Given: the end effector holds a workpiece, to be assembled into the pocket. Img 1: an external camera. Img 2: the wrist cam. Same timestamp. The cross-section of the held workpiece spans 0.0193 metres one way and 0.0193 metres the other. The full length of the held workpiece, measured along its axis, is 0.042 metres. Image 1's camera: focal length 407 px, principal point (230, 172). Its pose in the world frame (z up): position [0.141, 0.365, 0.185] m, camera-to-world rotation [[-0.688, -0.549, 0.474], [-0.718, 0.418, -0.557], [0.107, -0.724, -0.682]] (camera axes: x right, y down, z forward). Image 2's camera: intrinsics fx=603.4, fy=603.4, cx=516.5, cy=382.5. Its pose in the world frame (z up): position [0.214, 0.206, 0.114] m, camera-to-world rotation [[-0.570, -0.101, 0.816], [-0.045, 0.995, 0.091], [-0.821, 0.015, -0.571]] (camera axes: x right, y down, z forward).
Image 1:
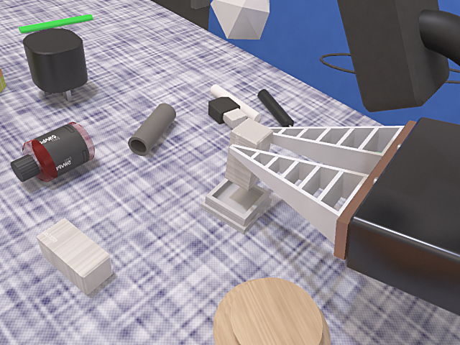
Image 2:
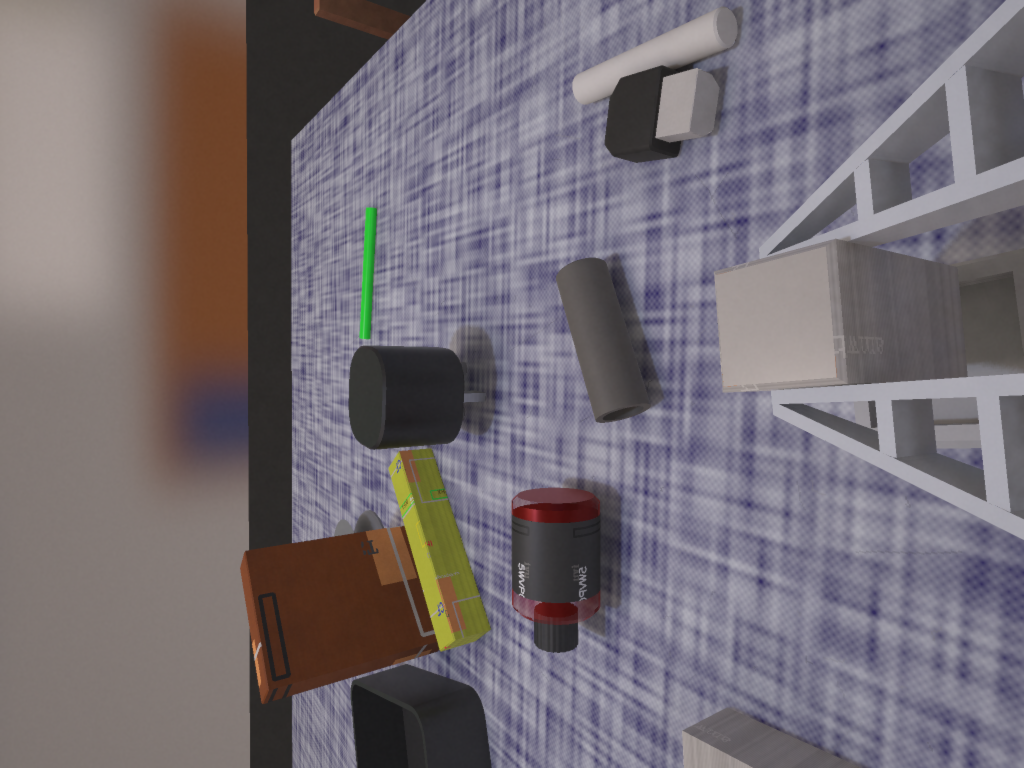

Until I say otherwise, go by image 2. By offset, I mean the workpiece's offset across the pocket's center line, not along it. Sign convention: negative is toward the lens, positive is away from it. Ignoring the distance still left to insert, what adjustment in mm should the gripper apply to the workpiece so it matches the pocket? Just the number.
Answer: -1.1
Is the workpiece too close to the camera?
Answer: No.
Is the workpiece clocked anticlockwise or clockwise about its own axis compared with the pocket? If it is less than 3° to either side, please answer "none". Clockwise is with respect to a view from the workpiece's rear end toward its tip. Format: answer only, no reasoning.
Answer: none
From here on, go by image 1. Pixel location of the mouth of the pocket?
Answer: (238, 194)
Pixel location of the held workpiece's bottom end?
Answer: (243, 178)
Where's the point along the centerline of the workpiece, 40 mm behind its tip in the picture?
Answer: (252, 132)
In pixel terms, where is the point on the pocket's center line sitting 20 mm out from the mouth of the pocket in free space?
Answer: (241, 173)
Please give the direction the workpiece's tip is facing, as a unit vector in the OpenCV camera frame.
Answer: [-0.11, 0.72, 0.68]
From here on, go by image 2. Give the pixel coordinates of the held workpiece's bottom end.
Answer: (903, 331)
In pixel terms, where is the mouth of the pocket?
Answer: (935, 356)
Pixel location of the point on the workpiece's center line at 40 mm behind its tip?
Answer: (778, 322)
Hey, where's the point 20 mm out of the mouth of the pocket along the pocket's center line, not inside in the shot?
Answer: (887, 355)
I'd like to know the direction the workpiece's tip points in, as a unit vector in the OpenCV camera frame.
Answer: [0.82, -0.02, 0.57]
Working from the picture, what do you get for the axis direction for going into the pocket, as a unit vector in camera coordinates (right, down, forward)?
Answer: [0.82, -0.02, 0.57]
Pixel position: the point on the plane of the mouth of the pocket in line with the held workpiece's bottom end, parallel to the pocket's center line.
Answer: (932, 333)
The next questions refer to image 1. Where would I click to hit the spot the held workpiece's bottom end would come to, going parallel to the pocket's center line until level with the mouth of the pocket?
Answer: (241, 190)
